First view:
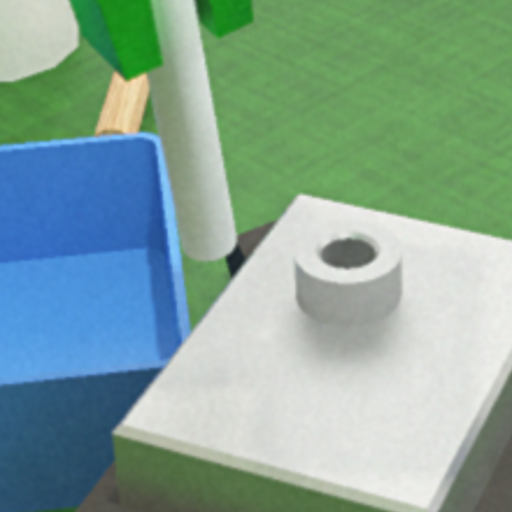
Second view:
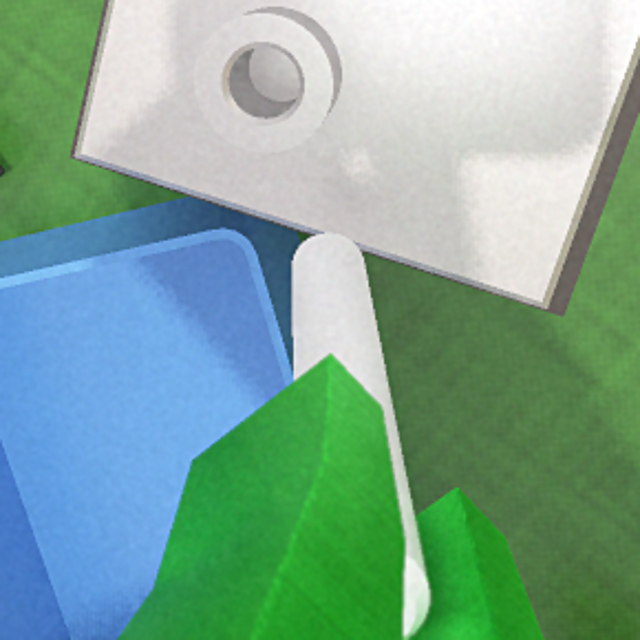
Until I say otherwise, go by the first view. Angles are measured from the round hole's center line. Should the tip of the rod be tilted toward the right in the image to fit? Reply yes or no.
no

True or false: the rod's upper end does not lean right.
true

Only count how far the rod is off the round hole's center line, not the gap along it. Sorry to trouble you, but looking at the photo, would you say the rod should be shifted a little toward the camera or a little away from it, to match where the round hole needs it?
away

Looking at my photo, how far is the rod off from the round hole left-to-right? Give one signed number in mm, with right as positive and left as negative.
-30.5 mm

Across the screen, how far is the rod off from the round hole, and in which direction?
30.5 mm to the left

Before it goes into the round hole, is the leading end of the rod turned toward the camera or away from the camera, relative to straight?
away

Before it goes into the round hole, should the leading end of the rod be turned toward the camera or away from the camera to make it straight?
toward
